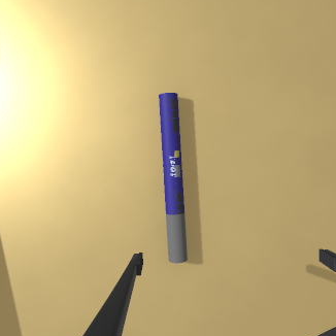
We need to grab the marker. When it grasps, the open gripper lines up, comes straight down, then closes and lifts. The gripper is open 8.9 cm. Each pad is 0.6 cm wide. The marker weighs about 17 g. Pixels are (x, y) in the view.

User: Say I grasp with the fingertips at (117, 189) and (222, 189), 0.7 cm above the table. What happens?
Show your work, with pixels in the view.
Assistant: Way in: clear.
The fingers overlap it by 0.9 cm from their tips.
Width at the pads: 1.5 cm
Once gripped, the pads press on it head-on.
Weight: about 17 g
Center of mass: (173, 177), 1.0 cm horizontally from the middle of where it's gripped
The pads can hold that.
Answer: It's held firmly, and lifts cleanly.
